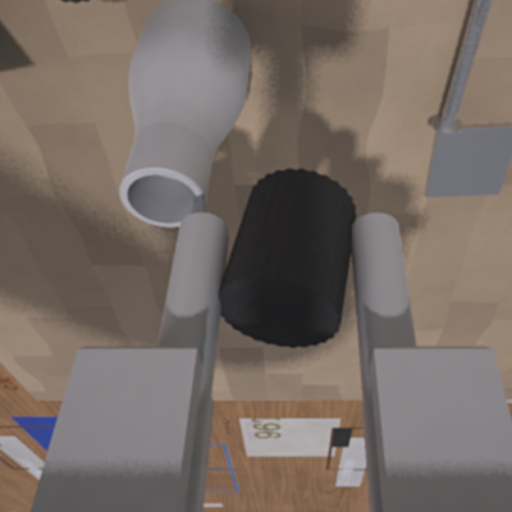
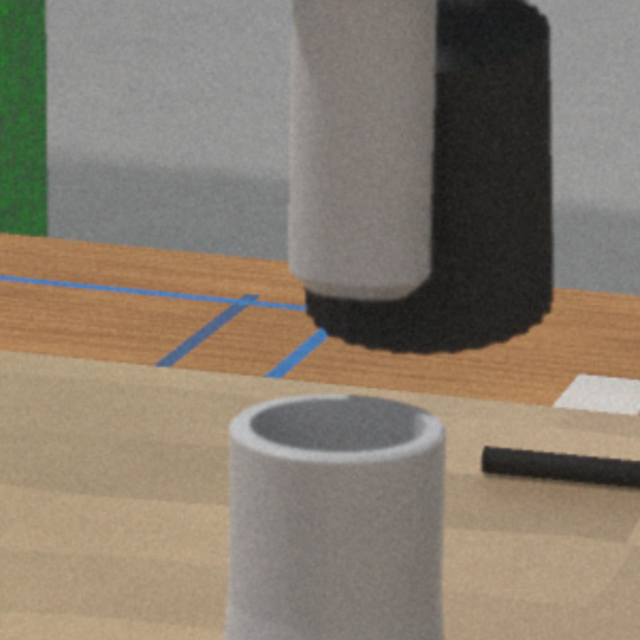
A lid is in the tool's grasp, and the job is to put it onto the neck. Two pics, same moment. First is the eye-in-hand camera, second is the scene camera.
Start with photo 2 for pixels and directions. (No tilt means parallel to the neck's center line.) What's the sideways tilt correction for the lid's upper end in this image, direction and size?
Right, 3°

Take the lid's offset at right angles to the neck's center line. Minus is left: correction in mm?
-9.3 mm

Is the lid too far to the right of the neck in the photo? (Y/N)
Y

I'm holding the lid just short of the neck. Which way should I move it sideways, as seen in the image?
Left.

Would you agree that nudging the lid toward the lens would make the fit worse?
No

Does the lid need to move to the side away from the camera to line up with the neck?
No

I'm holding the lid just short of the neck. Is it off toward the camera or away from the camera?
It's off away from the camera.

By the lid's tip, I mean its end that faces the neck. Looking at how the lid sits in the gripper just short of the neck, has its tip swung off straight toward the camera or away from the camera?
Its tip has swung 9° away from the camera.

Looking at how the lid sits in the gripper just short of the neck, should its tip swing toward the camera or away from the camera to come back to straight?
Its tip should swing 9° toward the camera.

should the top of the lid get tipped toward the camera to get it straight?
no
